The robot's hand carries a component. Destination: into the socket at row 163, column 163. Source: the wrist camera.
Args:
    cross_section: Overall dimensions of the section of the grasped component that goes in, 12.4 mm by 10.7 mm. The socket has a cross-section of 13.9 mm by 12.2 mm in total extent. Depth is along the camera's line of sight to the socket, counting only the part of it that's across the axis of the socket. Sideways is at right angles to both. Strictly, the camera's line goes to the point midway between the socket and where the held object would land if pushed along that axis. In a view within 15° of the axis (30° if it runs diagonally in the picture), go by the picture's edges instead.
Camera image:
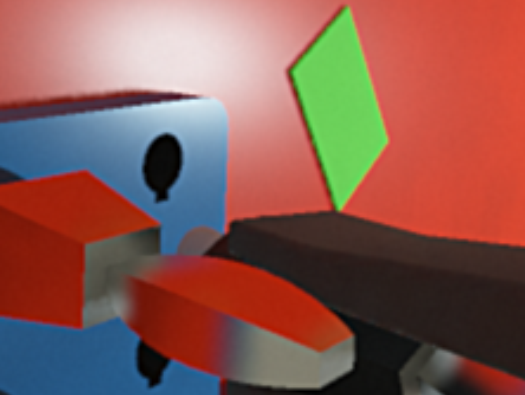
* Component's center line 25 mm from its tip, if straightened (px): (312, 295)
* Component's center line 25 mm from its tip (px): (305, 307)
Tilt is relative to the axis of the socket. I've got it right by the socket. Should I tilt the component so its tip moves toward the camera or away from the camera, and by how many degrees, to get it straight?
Tip toward the camera, 3°
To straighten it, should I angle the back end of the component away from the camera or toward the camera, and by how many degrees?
Away from the camera, 3 degrees
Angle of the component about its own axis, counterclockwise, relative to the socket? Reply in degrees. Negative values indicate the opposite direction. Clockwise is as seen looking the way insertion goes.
24
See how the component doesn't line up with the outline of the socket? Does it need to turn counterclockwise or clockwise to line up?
clockwise
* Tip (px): (194, 253)
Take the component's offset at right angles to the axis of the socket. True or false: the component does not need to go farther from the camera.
False
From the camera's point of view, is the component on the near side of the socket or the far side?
The near side.
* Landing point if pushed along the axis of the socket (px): (137, 233)
